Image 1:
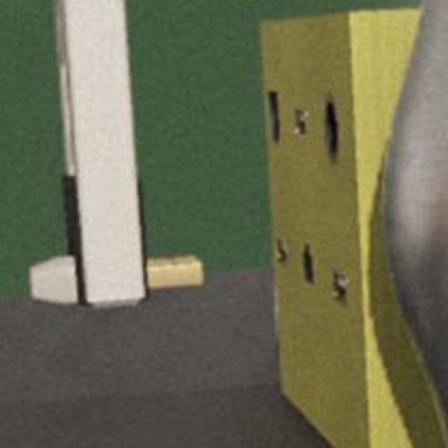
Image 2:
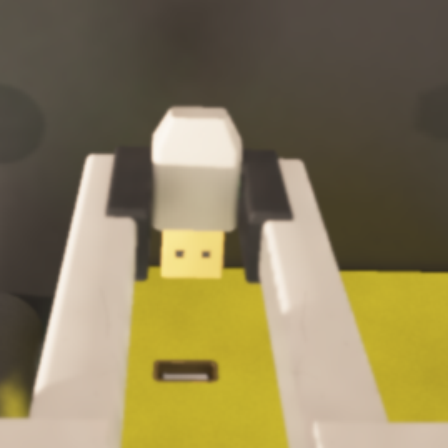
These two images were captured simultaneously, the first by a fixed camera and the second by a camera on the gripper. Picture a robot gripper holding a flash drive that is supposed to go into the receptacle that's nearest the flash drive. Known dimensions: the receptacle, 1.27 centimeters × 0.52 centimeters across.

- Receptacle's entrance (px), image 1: (339, 287)
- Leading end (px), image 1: (198, 270)
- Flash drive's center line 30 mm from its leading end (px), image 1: (57, 281)
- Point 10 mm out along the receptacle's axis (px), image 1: (294, 291)
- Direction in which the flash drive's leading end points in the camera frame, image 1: [0.98, -0.08, 0.19]
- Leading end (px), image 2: (191, 271)
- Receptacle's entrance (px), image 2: (185, 370)
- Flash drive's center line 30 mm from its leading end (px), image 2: (197, 138)
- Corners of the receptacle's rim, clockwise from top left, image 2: (157, 362), (213, 363), (214, 379), (156, 378)
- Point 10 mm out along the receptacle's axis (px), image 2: (187, 334)
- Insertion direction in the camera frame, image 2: [-0.05, 0.94, 0.34]
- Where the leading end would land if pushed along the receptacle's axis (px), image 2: (185, 391)
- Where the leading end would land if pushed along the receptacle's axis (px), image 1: (338, 259)
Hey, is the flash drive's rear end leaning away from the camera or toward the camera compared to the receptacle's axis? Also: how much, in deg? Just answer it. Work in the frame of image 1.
0 deg
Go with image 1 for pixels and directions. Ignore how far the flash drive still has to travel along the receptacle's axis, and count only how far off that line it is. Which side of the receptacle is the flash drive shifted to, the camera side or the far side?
The camera side, 1 mm.
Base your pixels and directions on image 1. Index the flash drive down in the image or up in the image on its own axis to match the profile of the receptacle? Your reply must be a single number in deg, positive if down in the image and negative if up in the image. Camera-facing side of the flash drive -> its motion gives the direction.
0
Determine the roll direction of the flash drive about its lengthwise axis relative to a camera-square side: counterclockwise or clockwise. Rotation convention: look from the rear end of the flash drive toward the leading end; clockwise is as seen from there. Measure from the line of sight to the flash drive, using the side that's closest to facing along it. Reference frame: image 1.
Clockwise
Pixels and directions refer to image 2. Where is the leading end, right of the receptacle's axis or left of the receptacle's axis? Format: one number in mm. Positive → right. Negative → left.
0
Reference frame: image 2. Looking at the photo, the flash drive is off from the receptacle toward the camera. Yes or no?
Yes
